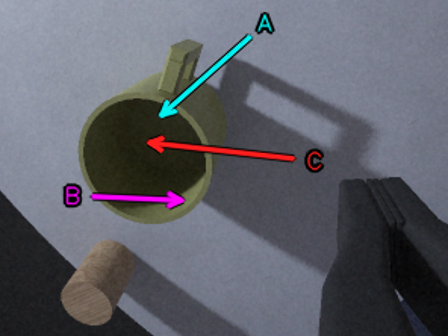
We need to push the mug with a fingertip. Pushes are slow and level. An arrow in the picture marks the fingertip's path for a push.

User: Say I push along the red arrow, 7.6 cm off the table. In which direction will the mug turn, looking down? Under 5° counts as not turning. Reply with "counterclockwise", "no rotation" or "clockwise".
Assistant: no rotation
